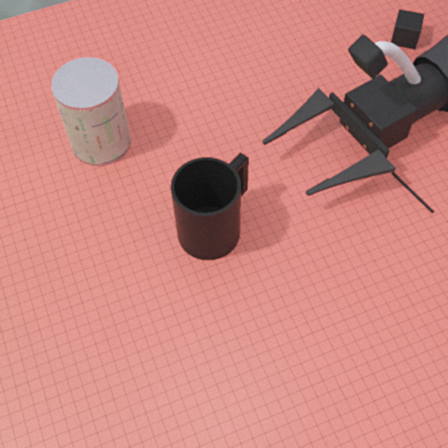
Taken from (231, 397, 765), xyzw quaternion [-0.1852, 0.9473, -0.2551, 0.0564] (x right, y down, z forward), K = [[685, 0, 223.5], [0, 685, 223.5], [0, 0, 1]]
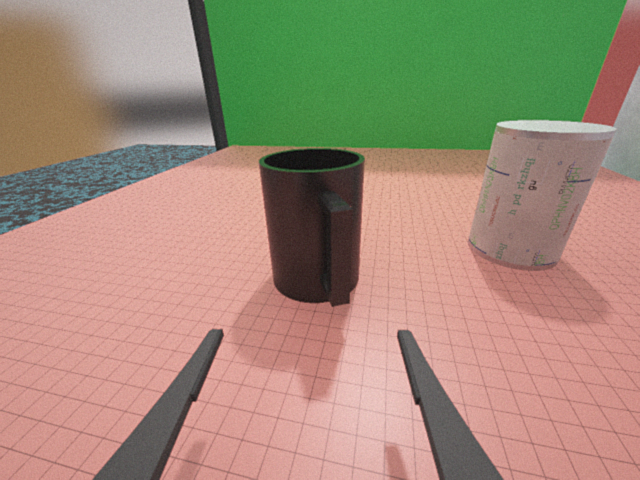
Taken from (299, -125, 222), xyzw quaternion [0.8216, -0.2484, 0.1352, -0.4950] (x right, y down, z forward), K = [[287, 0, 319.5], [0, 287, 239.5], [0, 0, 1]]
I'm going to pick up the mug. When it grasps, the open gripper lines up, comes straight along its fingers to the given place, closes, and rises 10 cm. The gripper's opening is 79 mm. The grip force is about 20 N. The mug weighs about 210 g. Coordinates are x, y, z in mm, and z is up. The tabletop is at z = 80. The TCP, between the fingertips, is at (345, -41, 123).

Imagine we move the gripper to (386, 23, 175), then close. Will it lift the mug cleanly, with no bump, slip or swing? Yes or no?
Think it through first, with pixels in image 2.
Open fingertips: (244, 174) and (375, 172)
Their height above the table: 95 mm
Way in: clear.
The fingers overlap it by 7 mm from their tips.
They meet a corner or a slope.
That's too steep for friction to hold.
Answer: No
